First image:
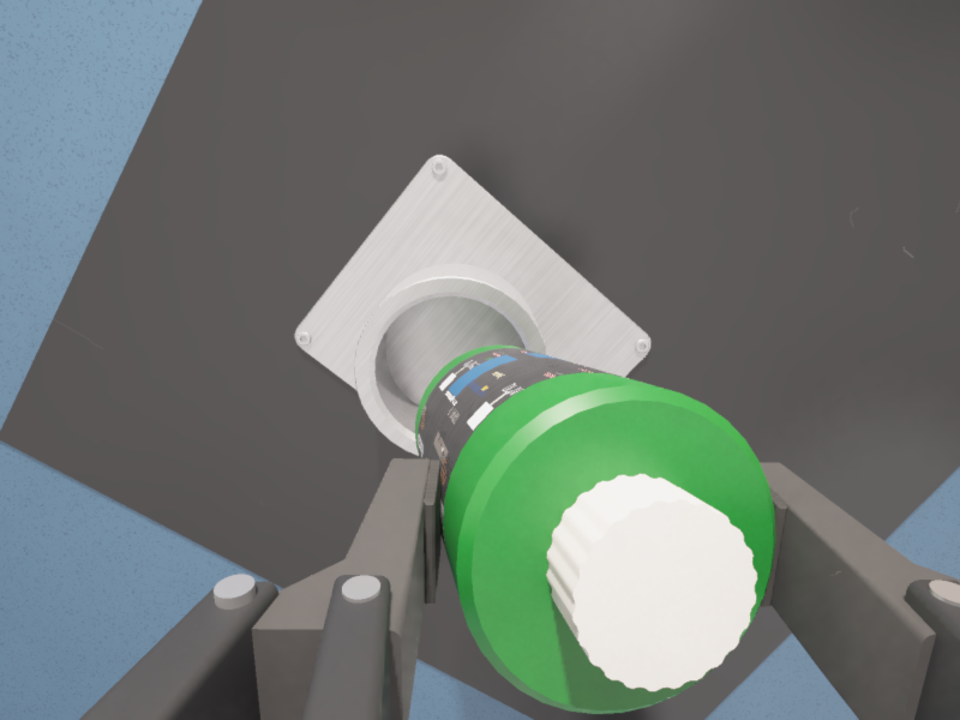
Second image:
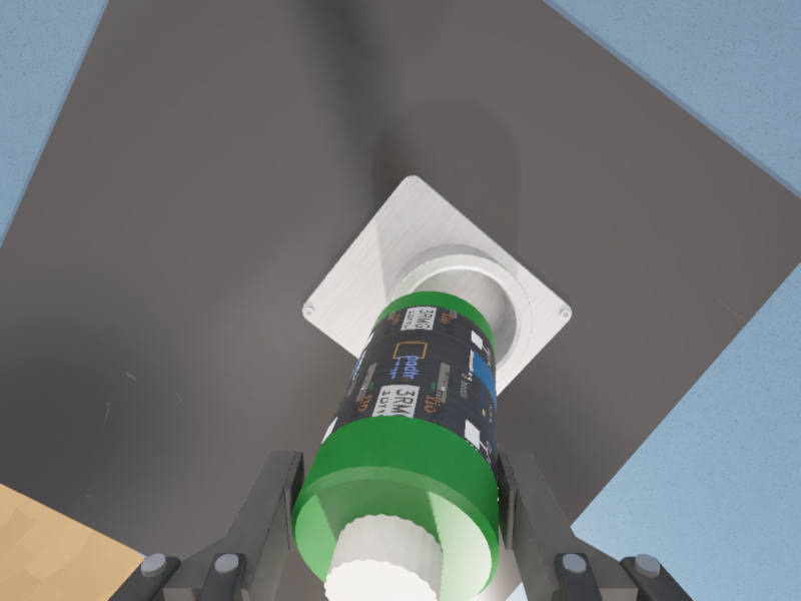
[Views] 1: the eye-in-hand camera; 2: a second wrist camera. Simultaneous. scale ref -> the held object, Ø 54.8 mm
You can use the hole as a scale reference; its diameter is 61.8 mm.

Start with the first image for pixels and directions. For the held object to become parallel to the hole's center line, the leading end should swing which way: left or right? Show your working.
Leading end at [497, 427]
50 mm back along its center line: [539, 468]
If it were straight, that would be at [504, 508]
The difference has a component of 33.4 px right
At about 4.04 px/mm, that's 33.4 / 4.04 = 8.3 mm
Its tail end leans asin(8.3 / 50) = 10° that way, so its leading end points left
=> right

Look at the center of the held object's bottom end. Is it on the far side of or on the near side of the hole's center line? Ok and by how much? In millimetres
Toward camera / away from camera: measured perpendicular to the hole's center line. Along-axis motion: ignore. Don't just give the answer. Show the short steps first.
The first image: leading end at [497, 427], hole at [451, 374]
The second image: leading end at [432, 344], hole at [458, 327]
Let g be the gap along the axis, d the offset away from the first image's camera, and s the offset to the right in the first image
s ≈ 16.6 mm
In the first image it looks 15.6 mm out along the axis: 0.32 g + 0.94 d - 0.11 s = 15.6
In the second image it looks 3.3 mm out along the axis: 0.33 g - 0.88 d - 0.35 s = 3.3
Solving: g = 40.4 mm, d = 4.8 mm
=> far side, 4.8 mm

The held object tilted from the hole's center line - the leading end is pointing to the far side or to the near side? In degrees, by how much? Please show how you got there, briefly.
Leading end at [497, 427]
50 mm back along its center line: [539, 468]
If it were straight, that would be at [504, 508]
The difference has a component of 36.3 px to the near side
At about 3.61 px/mm, that's 36.3 / 3.61 = 10.1 mm
Its tail end leans asin(10.1 / 50) = 12° that way, so its leading end points to the far side
=> far side, 12°

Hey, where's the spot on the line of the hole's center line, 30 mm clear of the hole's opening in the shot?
[448, 401]

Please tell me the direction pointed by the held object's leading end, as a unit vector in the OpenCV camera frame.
[-0.18, -0.09, 0.98]

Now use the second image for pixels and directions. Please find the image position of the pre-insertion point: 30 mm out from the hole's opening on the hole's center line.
[466, 346]

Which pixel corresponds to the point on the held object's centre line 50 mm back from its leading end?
[417, 419]

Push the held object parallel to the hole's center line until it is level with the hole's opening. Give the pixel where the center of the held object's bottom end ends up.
[427, 318]

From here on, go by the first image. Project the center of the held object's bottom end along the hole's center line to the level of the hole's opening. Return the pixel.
[493, 386]
